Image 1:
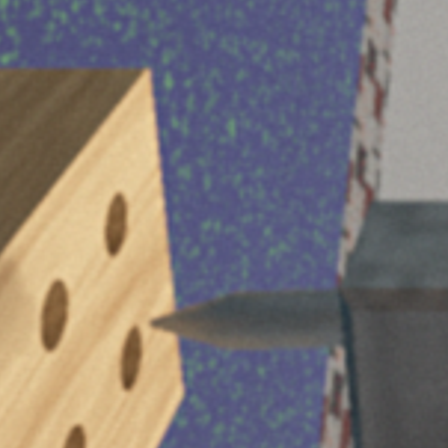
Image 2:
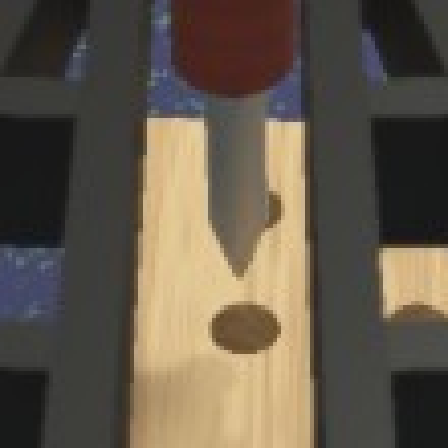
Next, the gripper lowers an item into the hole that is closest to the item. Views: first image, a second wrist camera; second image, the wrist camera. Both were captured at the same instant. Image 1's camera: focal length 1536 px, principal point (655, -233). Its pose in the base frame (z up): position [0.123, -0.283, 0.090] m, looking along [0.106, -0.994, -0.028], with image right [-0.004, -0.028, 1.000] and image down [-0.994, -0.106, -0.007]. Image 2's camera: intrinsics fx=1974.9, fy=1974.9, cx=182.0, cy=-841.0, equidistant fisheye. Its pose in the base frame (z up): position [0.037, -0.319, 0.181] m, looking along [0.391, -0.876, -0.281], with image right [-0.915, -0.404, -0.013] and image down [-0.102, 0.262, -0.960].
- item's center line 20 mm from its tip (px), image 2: (235, 126)
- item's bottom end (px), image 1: (150, 323)
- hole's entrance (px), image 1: (54, 315)
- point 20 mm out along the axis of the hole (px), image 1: (255, 316)
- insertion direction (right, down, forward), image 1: [-1.00, 0.01, 0.03]
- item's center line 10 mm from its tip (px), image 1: (252, 320)
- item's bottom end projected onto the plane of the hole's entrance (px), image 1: (46, 322)
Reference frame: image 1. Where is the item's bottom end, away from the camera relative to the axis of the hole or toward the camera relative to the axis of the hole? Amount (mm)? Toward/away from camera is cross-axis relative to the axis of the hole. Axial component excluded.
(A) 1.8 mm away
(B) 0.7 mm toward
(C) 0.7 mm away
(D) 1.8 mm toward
D
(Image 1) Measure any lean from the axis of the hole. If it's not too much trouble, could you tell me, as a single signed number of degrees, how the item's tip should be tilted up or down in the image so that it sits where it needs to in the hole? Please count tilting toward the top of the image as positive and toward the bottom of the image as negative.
+2°
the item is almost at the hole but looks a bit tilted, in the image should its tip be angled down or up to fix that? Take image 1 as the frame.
its tip should be angled up.
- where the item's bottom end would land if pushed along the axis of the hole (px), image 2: (239, 342)
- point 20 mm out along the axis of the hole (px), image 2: (245, 193)
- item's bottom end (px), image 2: (239, 276)
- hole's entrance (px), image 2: (244, 328)
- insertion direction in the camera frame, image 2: [0.01, 0.96, 0.28]
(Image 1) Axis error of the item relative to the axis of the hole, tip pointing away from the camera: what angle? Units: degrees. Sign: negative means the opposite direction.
0
